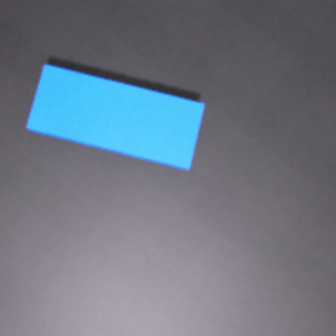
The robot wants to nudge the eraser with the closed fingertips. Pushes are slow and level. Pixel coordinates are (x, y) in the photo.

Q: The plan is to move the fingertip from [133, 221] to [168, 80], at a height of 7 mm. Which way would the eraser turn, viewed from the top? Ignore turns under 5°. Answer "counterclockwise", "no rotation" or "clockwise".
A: counterclockwise

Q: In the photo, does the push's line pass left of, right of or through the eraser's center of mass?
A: Right of it

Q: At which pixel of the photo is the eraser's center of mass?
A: [116, 118]

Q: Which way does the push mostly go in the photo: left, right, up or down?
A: up
